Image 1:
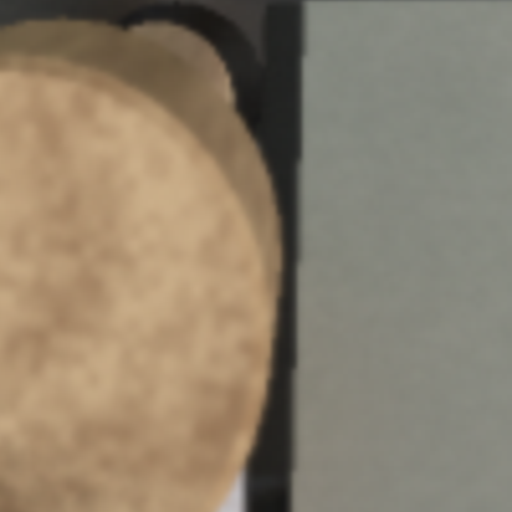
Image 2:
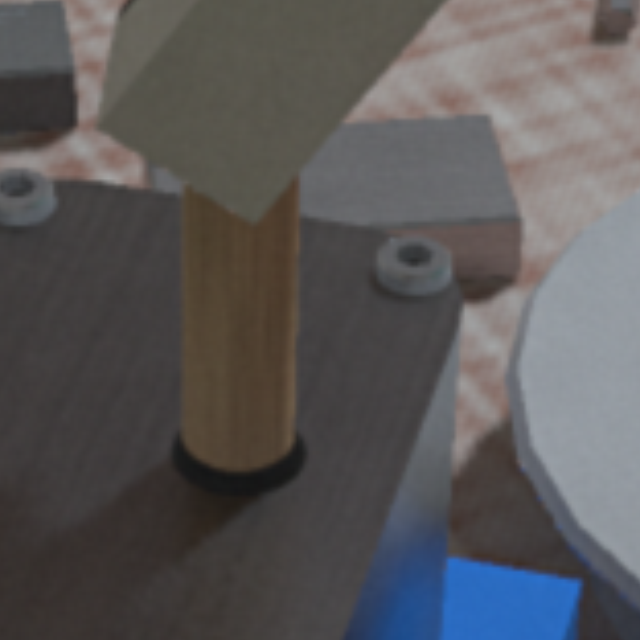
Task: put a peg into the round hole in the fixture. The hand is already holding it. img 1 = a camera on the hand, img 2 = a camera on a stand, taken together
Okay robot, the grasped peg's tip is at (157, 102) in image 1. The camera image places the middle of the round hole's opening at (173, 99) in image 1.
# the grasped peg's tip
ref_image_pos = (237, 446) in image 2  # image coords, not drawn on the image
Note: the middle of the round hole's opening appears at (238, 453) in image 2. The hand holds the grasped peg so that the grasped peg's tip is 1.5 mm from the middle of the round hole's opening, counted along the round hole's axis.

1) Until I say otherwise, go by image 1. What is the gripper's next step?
Shift the peg 0.9 mm right. Then push it straight in.
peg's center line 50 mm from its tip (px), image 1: (75, 225)
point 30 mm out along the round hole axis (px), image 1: (136, 161)
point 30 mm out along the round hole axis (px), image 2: (242, 148)
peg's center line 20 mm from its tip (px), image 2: (240, 246)
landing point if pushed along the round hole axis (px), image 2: (237, 459)
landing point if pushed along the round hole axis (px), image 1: (158, 99)
